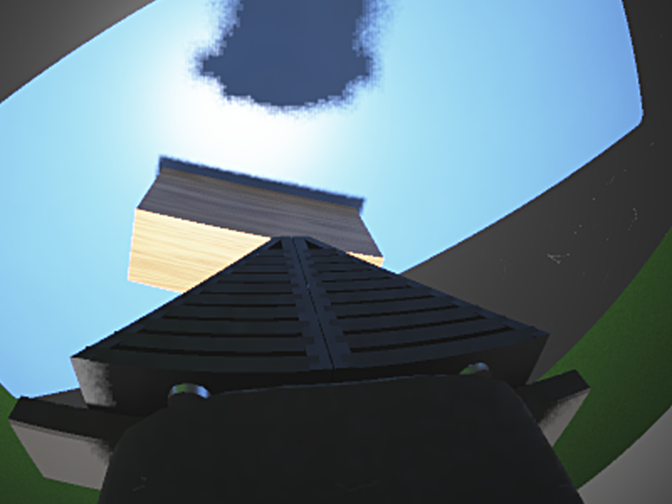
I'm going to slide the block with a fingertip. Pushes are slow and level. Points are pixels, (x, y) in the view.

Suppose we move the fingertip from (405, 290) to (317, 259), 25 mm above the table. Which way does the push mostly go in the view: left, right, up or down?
left

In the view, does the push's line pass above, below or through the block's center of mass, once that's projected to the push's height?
Through it

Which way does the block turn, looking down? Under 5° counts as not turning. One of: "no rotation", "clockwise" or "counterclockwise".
no rotation
